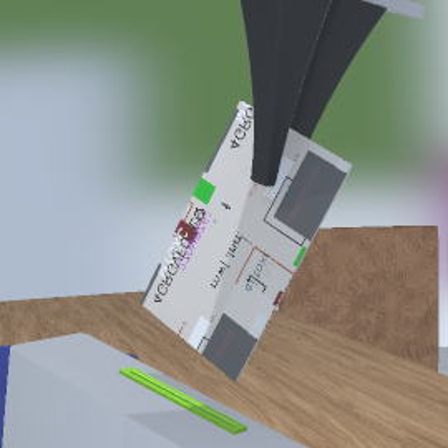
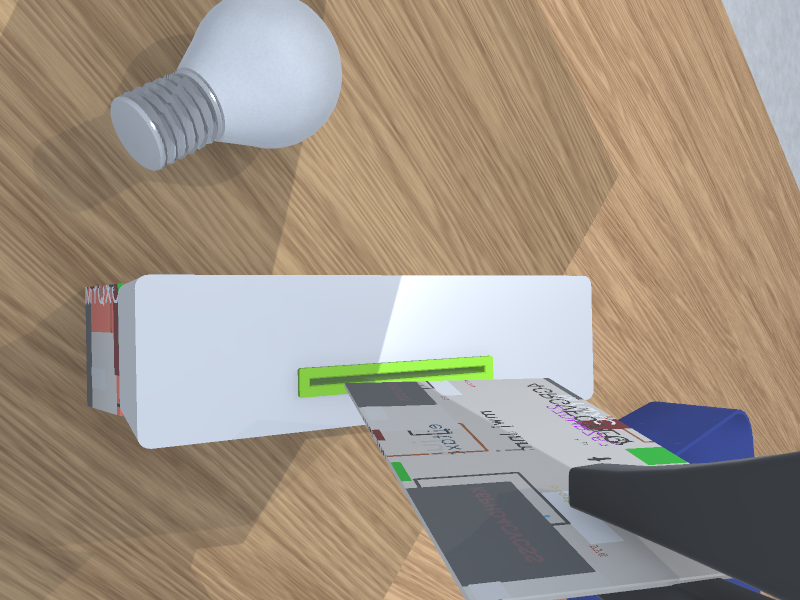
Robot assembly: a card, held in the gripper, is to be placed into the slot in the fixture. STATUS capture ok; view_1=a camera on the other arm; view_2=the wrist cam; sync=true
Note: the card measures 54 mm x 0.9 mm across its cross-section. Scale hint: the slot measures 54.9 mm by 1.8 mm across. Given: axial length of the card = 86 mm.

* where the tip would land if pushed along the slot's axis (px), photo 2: [409, 374]
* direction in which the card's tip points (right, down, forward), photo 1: [-0.45, 0.83, 0.32]
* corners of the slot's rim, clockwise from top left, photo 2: [312, 378], [483, 366], [483, 372], [312, 385]
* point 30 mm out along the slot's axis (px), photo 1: [193, 322]

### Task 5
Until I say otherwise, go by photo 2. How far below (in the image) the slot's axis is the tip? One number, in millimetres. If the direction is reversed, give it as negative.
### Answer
-0.5
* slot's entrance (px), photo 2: [403, 375]

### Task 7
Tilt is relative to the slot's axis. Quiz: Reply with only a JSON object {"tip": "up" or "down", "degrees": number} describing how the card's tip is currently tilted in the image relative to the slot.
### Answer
{"tip": "up", "degrees": 13}

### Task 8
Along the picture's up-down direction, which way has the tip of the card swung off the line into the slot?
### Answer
Upward
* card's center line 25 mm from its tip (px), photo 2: [488, 416]
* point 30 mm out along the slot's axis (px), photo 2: [461, 386]
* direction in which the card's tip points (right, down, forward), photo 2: [-0.25, -0.17, 0.95]
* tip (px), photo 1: [185, 341]
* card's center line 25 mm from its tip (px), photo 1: [215, 282]
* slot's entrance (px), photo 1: [180, 397]
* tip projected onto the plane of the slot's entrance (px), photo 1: [176, 395]

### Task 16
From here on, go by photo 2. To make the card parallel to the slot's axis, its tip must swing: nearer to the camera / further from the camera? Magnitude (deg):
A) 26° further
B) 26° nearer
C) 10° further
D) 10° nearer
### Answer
D

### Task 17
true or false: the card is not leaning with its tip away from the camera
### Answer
false

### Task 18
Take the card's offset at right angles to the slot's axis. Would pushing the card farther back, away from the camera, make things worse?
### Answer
Yes
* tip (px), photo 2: [450, 382]
